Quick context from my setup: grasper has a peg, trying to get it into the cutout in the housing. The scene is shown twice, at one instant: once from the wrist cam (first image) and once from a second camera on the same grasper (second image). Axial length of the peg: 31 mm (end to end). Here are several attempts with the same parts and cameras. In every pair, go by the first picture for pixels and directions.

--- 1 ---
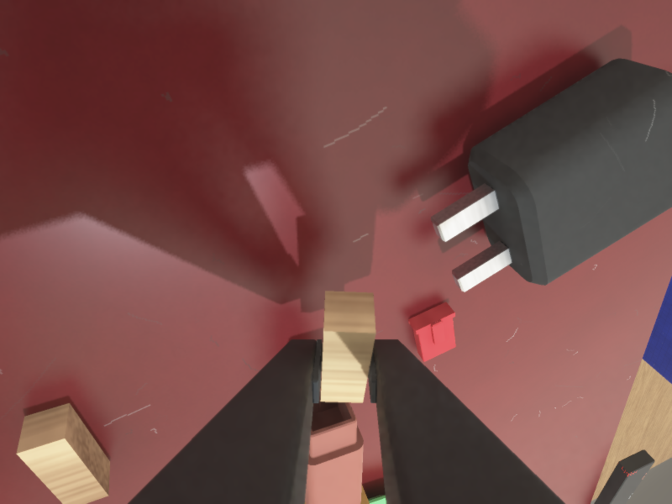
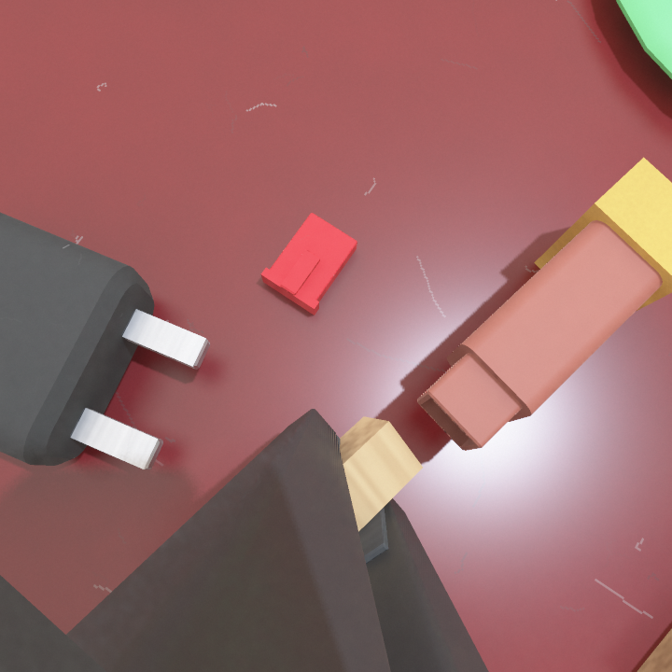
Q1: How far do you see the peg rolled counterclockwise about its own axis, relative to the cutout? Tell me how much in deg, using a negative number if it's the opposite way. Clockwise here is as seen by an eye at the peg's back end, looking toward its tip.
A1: -20
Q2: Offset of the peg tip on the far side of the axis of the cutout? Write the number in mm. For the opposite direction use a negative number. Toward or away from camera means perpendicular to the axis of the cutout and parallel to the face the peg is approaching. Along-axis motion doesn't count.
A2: 1
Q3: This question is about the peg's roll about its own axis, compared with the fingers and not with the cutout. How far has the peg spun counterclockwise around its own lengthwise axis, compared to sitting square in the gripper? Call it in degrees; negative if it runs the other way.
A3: 0
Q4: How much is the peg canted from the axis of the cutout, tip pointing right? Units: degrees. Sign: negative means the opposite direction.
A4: -3
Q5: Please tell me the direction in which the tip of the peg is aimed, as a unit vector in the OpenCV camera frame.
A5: [-0.04, 0.70, 0.71]
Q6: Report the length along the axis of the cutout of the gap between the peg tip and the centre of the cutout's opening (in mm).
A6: 10

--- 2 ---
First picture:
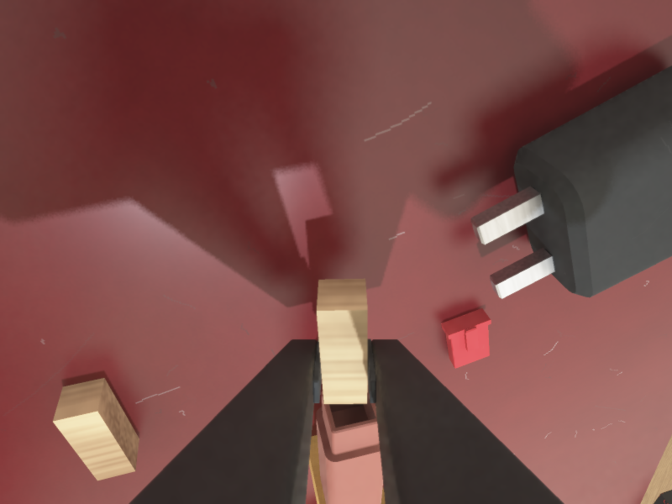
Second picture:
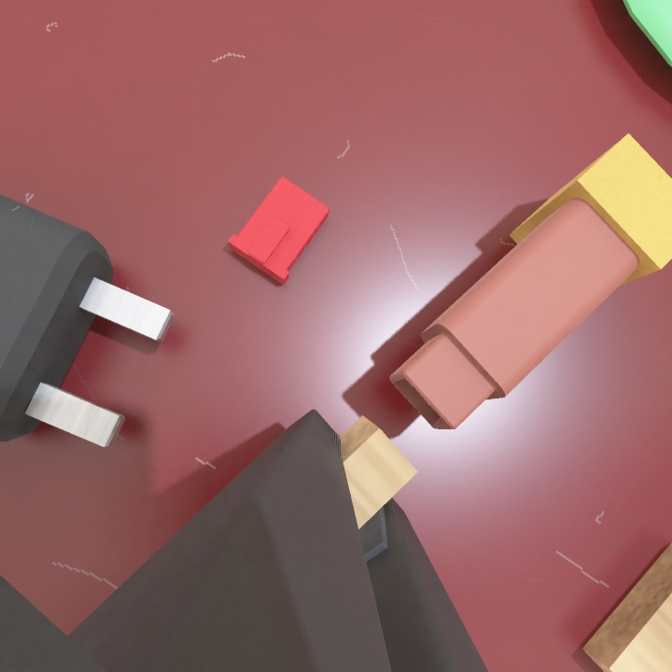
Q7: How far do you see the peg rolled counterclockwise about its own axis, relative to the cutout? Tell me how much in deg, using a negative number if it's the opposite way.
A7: -14
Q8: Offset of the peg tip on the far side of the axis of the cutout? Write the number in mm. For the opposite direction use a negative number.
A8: -1
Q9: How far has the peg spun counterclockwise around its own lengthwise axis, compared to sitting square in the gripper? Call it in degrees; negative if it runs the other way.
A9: 0
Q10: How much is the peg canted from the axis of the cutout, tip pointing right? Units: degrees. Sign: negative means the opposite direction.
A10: 1
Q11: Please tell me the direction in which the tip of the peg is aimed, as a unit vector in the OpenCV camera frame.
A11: [0.04, 0.83, 0.56]
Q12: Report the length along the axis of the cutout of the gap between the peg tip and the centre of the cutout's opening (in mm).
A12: 9

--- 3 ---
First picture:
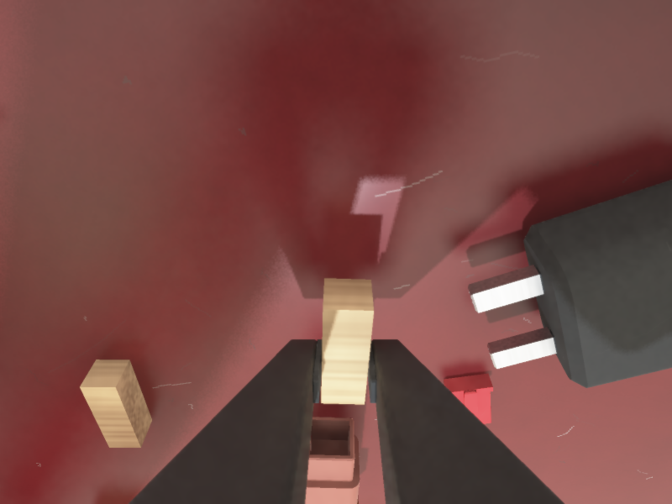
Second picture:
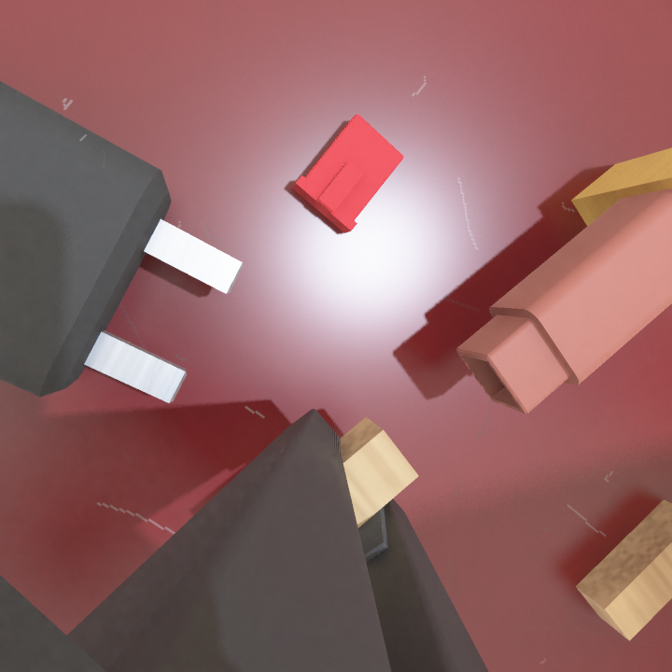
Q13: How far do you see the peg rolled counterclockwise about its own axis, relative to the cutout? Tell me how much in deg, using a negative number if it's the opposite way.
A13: 0
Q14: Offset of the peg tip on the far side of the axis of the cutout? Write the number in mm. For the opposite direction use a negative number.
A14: 0
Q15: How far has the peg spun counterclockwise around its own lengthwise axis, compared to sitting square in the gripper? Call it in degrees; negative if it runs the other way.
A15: 0
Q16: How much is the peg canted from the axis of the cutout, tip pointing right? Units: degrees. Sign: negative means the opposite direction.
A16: 0
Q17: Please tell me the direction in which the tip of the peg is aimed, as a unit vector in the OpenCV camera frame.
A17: [-0.03, 0.83, 0.56]
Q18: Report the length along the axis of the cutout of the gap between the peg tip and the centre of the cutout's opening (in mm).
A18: 22
